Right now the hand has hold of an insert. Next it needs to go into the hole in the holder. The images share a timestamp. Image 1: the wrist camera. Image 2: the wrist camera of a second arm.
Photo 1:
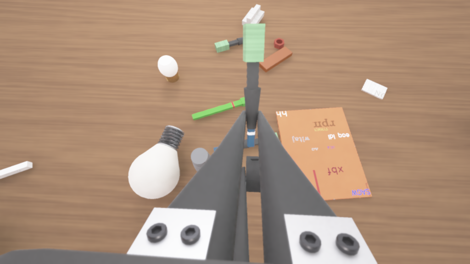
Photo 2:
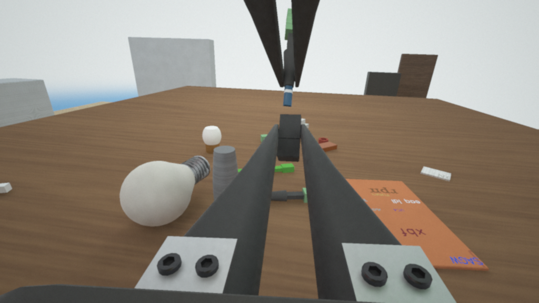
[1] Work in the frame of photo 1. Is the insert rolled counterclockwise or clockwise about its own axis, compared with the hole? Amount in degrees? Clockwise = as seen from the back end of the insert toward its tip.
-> Hard to tell from this view: probably between 12° clockwise and 42° counterclockwise. I'd look again from closer, or from another side.

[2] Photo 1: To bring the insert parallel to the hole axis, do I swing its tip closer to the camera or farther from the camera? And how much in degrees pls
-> 0°

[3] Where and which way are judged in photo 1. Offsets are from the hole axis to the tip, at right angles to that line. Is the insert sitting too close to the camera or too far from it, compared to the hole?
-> Too far
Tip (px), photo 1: (251, 146)
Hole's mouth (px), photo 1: (254, 159)
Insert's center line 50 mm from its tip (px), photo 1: (252, 83)
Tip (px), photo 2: (287, 105)
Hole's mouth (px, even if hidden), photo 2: (290, 117)
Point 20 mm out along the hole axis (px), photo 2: (292, 92)
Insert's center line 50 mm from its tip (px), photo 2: (291, 50)
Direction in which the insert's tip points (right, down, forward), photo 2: [-0.09, 0.94, -0.34]
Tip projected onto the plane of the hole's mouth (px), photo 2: (286, 119)
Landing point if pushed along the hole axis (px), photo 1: (250, 157)
